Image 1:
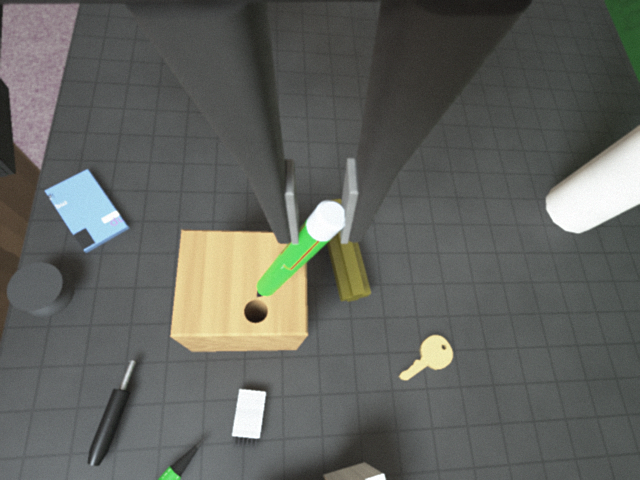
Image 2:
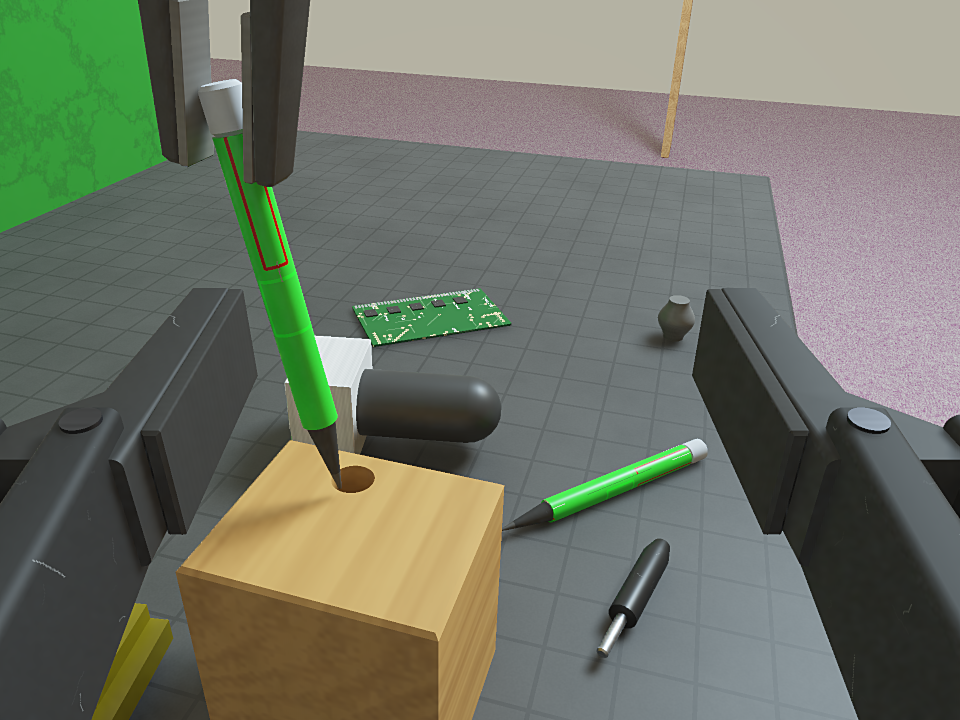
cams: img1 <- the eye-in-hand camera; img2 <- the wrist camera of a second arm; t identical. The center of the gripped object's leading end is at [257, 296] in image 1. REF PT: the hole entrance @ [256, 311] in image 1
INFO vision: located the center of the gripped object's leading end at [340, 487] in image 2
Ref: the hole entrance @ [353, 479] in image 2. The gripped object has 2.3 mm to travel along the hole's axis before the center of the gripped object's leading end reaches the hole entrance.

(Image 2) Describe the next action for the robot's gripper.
Tilt the gripped object's back end 10° to the right and 6° nearer to the camera, pivoting on its lower end. Shift the gripped object 0.37 cm to the right and 0.61 cm further from the camera. Then slide it straight in.
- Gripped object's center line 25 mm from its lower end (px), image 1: [268, 284]
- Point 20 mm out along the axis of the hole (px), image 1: [255, 302]
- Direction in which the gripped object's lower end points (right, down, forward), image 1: [-0.34, 0.35, 0.88]
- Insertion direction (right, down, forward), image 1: [-0.14, 0.37, 0.92]
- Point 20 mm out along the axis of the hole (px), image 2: [348, 420]
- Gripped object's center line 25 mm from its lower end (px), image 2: [316, 409]
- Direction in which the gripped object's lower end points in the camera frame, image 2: [0.17, 0.88, 0.44]
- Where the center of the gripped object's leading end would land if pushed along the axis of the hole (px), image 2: [340, 494]
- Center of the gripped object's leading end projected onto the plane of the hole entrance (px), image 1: [257, 297]
